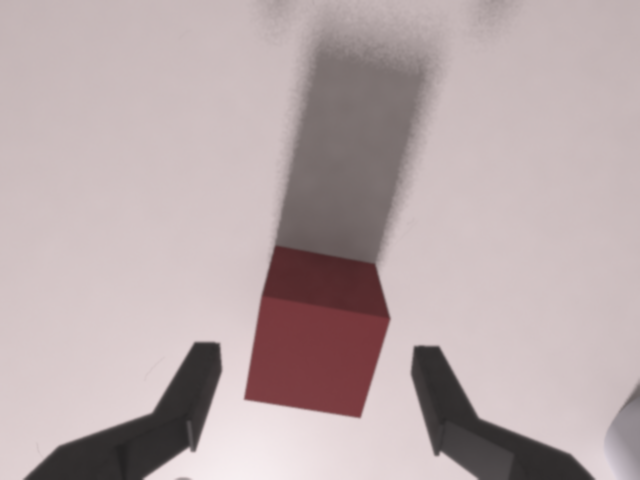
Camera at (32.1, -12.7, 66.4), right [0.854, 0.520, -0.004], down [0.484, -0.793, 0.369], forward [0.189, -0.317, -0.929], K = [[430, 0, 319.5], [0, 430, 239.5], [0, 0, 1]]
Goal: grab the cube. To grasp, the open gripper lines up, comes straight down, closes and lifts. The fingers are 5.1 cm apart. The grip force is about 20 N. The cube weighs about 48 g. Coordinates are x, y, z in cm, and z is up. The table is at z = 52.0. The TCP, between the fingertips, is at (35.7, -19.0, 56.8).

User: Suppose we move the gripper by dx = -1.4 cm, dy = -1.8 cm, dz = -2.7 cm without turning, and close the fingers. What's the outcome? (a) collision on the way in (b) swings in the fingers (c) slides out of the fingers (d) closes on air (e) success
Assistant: a
